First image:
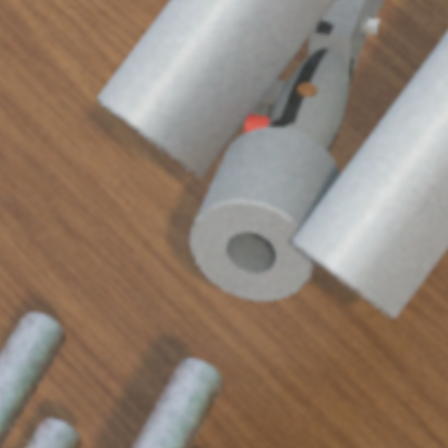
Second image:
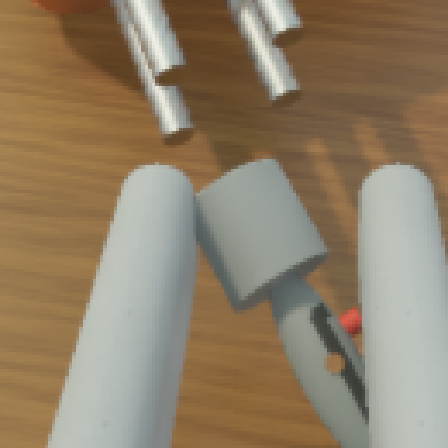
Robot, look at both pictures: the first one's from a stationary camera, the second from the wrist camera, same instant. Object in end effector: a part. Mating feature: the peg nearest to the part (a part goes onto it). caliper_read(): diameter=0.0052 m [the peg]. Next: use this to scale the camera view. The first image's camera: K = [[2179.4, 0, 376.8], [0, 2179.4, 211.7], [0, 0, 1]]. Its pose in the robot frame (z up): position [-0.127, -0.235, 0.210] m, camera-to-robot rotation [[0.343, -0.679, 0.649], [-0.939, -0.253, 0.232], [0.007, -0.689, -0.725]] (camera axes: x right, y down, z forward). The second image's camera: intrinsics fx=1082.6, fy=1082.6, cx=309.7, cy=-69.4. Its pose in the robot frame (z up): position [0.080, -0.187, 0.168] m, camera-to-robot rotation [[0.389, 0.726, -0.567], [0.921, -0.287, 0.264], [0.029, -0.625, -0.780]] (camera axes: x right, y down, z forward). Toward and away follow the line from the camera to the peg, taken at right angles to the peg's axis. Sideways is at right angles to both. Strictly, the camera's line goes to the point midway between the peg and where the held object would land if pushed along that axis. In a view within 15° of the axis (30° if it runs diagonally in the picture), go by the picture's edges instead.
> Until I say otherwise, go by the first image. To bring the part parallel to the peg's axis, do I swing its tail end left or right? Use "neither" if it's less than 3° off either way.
right
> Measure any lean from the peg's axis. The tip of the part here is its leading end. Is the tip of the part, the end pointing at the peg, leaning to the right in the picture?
Yes
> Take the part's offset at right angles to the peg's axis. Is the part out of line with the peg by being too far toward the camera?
No
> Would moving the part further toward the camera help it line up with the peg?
Yes
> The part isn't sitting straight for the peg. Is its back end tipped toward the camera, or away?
Away
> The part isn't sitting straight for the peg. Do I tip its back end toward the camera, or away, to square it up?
Toward
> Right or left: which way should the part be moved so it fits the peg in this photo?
right
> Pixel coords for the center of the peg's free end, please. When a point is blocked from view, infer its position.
(200,376)
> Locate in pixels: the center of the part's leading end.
(251,252)
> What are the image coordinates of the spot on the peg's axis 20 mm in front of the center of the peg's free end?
(273,241)
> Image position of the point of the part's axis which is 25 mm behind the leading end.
(304,123)
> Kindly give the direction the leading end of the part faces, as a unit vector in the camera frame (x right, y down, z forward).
[-0.20, 0.59, -0.78]
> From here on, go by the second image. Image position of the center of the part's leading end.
(230,187)
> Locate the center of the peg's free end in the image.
(171,76)
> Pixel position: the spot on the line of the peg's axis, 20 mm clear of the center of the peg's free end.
(220,199)
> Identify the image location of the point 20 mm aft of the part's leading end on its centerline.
(306,325)
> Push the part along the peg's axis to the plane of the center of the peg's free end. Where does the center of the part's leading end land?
(185,75)
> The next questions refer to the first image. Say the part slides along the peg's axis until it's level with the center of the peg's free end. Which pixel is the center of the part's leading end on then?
(183,376)
